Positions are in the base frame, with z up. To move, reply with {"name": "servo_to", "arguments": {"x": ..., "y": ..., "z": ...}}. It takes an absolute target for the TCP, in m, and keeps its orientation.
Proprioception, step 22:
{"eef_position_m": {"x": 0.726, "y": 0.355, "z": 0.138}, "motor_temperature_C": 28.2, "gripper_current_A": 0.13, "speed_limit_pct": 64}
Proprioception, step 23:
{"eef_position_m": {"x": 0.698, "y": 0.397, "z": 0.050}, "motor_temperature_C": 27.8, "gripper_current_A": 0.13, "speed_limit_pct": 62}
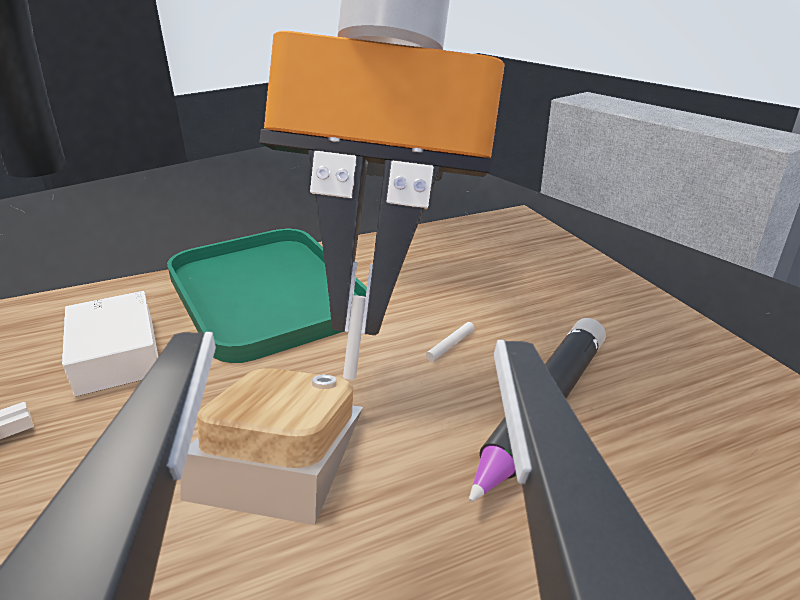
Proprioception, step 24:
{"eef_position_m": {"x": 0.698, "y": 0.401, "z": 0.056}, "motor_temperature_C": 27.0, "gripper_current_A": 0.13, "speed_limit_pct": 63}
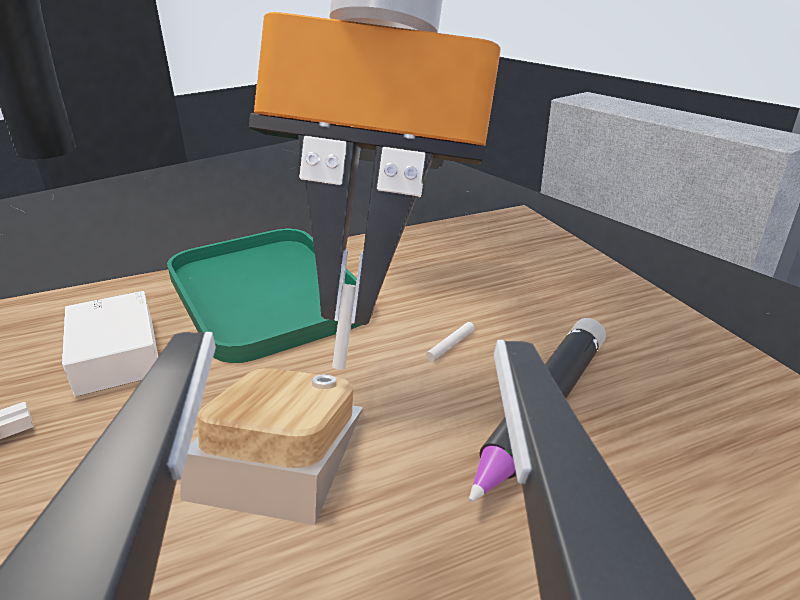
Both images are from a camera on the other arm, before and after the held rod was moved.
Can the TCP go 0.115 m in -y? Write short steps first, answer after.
Now at {"x": 0.698, "y": 0.401, "z": 0.056}
Move by {"x": 0.000, "y": -0.115, "z": 0.000}
x: 0.698 + 0.000 = 0.698
y: 0.401 - 0.115 = 0.286
z: 0.056 + 0.000 = 0.056
So: {"name": "servo_to", "arguments": {"x": 0.698, "y": 0.286, "z": 0.056}}
